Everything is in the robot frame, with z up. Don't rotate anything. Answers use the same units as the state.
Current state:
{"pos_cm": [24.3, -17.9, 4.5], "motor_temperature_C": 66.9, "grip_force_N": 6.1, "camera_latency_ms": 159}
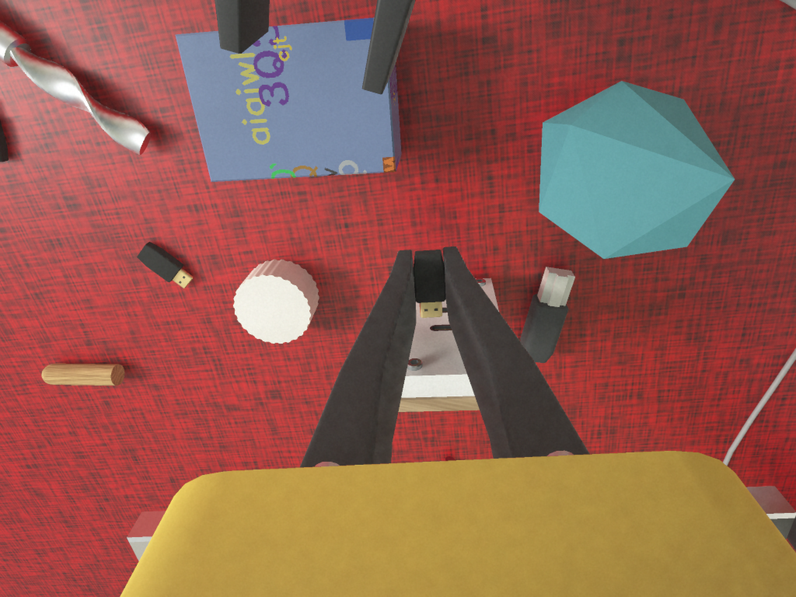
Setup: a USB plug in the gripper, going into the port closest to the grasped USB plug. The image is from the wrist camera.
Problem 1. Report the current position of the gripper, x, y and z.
[24.3, -17.9, 4.5]

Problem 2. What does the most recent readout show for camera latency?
159 ms
